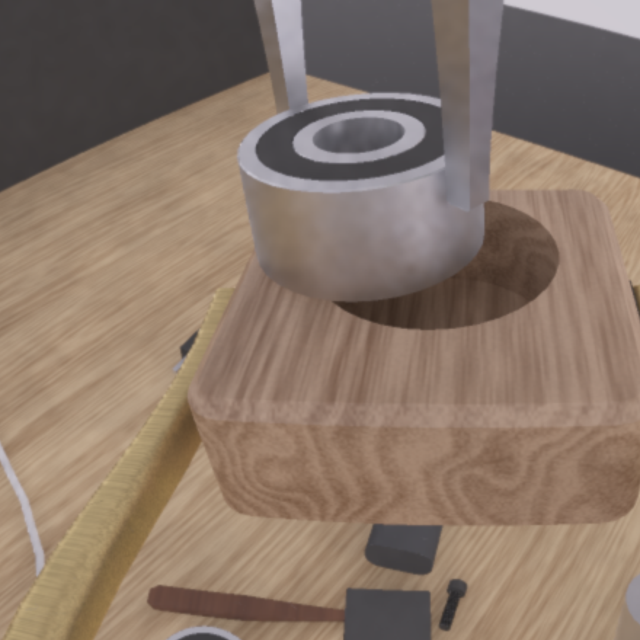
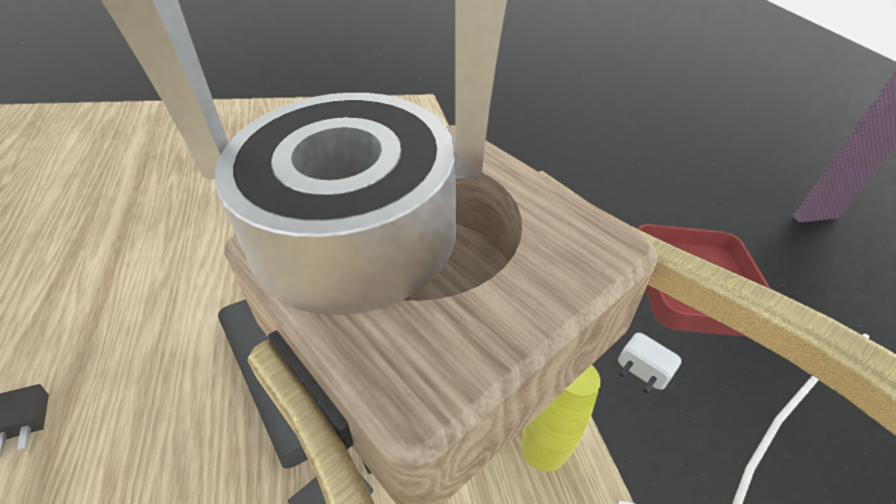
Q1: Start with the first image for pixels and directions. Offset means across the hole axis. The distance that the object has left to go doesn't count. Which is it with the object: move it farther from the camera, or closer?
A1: Move it closer to the camera, 8.5 mm.

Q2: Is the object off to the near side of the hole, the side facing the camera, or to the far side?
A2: far

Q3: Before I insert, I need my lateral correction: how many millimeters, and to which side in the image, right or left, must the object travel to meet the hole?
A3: 12.5 mm, right

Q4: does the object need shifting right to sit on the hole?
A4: yes

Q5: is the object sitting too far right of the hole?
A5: no
